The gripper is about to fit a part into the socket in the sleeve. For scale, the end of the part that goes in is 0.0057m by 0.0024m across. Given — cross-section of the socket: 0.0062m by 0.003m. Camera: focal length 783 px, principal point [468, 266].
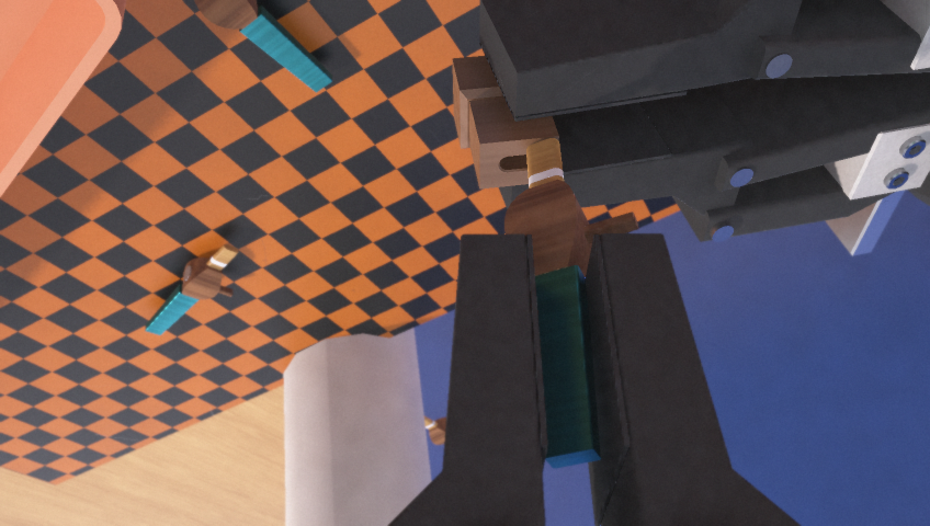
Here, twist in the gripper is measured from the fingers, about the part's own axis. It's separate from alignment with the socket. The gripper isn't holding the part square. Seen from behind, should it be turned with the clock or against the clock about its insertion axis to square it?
It should be turned with the clock.
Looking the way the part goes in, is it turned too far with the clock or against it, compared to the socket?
Against it
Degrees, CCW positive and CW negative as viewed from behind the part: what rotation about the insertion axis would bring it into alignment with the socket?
-25°
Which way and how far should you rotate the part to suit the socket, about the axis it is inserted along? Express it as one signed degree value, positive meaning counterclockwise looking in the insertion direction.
-25°
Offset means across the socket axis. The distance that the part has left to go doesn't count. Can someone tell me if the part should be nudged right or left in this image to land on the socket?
It should be nudged left.
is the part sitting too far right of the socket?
yes
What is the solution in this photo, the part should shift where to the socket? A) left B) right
A
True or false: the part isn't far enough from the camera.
True
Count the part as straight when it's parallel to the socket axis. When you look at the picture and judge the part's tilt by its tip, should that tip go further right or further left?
The tip should go further left.
